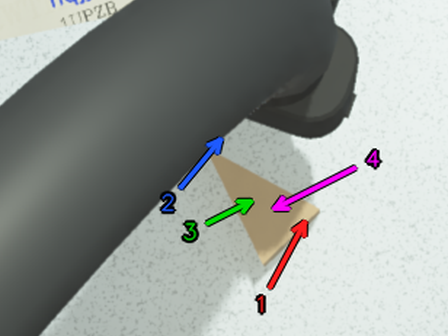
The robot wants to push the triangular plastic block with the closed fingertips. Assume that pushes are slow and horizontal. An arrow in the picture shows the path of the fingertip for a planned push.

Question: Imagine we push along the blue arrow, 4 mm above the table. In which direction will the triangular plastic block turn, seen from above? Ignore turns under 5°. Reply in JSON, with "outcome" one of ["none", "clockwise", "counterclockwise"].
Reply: {"outcome": "clockwise"}
